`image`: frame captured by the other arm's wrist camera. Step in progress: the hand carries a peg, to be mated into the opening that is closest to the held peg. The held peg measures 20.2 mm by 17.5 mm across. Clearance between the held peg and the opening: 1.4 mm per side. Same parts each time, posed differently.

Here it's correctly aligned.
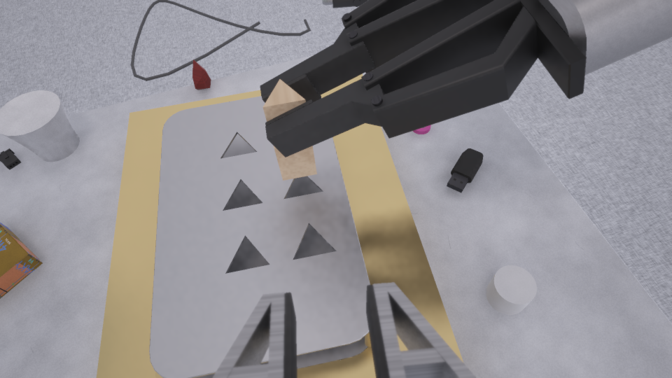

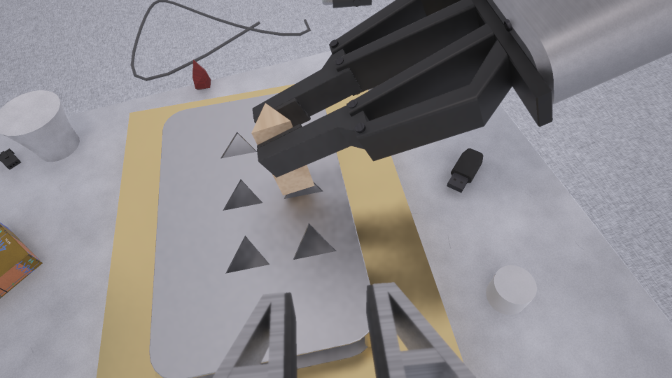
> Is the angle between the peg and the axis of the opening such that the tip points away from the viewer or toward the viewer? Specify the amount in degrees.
0°
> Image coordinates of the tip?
(296, 183)

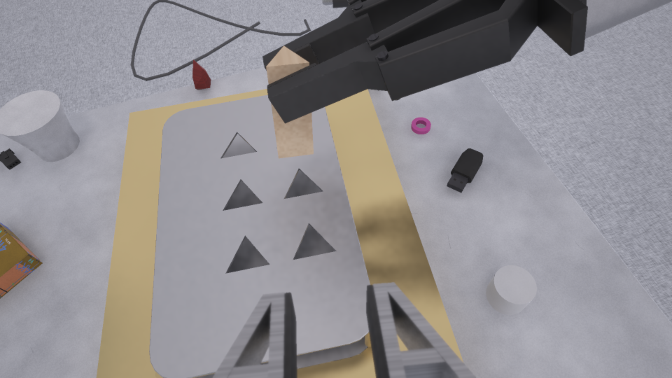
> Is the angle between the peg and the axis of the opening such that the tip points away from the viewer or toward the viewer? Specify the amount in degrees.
Toward, 7°
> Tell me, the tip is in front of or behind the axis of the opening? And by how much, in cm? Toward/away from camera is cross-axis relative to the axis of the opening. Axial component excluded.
Behind, 0.71 cm
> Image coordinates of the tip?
(294, 149)

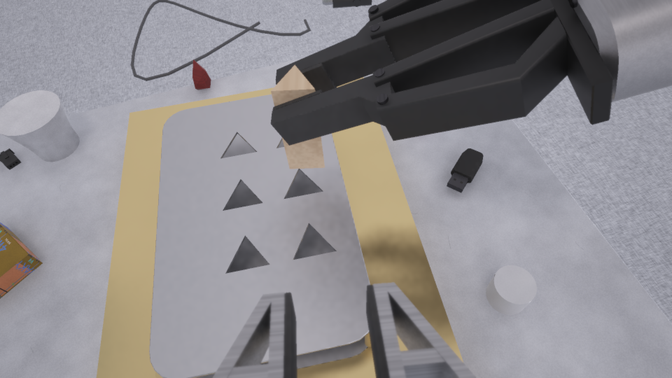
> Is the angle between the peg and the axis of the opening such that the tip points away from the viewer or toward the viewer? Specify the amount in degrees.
0°
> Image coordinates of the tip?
(307, 160)

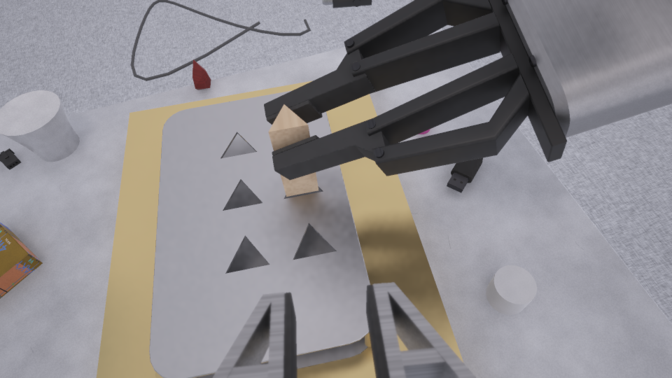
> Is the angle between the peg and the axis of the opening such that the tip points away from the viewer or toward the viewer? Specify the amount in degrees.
0°
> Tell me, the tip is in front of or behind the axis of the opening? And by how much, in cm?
In front, 0.01 cm
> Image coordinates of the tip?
(301, 186)

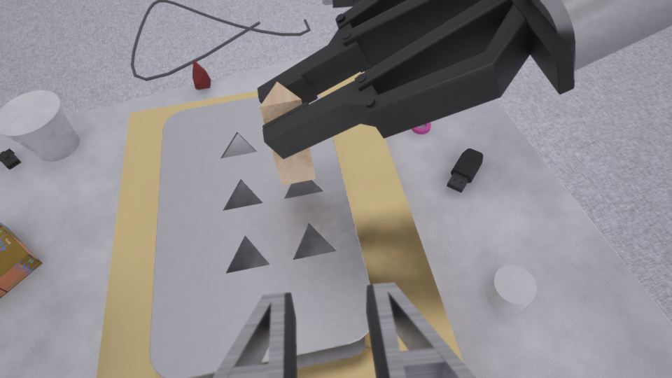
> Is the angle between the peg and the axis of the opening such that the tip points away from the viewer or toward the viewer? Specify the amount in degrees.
Toward, 5°
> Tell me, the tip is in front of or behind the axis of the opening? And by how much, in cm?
In front, 0.15 cm
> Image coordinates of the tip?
(297, 175)

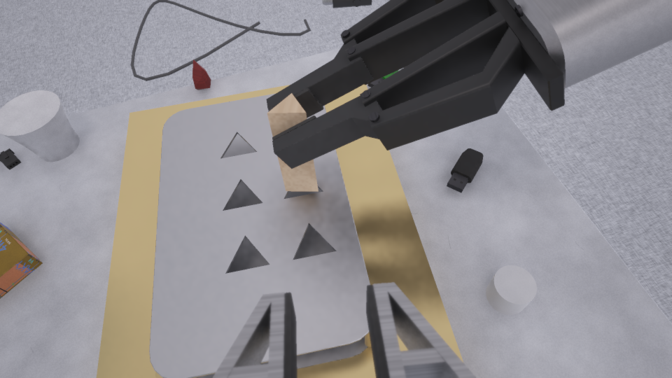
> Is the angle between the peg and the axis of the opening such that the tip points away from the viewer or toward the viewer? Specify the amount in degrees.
Toward, 9°
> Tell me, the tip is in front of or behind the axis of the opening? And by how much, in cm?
In front, 0.05 cm
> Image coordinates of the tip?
(303, 184)

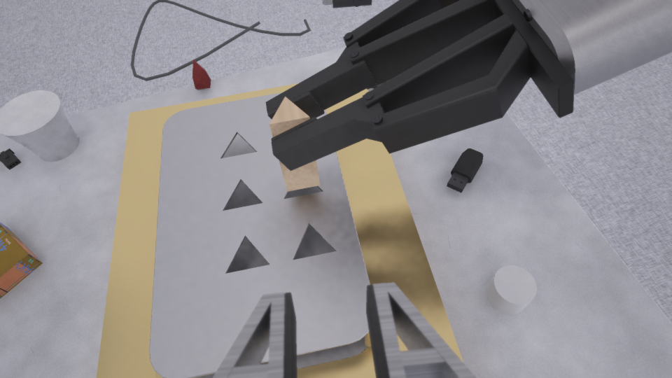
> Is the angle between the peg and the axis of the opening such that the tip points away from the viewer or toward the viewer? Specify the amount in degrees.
0°
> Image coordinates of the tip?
(302, 180)
